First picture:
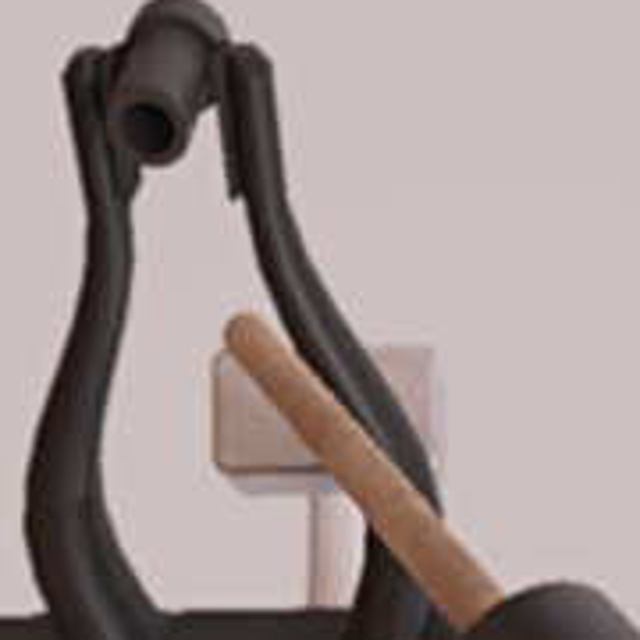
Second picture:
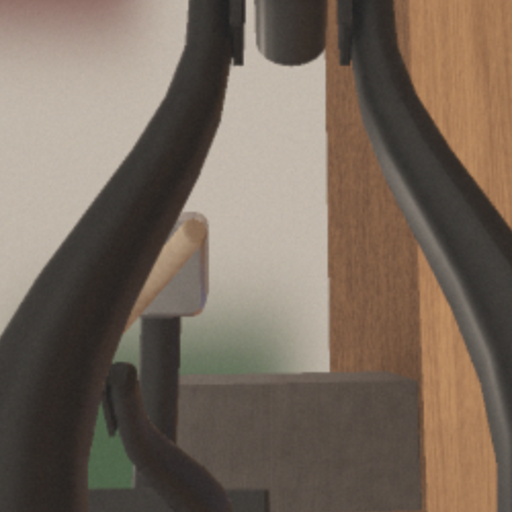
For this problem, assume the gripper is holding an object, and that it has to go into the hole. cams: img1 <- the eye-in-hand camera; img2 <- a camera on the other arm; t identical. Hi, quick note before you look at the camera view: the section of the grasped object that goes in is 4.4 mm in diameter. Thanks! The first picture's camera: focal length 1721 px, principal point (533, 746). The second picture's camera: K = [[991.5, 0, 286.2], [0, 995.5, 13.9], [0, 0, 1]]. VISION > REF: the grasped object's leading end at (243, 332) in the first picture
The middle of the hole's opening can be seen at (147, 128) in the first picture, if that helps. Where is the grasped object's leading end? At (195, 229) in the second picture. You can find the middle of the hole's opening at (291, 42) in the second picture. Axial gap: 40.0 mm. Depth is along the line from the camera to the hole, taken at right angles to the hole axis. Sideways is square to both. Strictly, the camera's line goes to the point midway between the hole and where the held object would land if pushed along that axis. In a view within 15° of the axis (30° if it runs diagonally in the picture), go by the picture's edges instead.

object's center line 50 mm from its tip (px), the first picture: (486, 616)
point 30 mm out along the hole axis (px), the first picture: (94, 258)
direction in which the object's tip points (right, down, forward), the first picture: [-0.47, -0.58, 0.67]
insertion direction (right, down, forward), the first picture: [0.00, -0.68, 0.74]
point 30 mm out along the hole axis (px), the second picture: (291, 178)
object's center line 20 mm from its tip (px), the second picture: (148, 285)
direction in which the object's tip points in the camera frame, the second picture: [0.47, -0.62, -0.63]
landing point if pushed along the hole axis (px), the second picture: (175, 56)
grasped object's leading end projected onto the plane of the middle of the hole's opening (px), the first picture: (290, 149)
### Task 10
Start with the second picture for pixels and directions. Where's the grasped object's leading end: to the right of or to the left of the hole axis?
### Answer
left
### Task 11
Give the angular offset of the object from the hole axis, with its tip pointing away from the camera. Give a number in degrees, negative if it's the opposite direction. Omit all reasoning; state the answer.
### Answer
-4
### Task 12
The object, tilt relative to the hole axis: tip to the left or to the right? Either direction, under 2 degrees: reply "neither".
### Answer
right
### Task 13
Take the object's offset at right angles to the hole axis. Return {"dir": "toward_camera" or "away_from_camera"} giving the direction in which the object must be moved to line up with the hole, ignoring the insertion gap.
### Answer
{"dir": "away_from_camera"}
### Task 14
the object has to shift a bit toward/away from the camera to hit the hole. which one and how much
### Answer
away, 1.3 mm
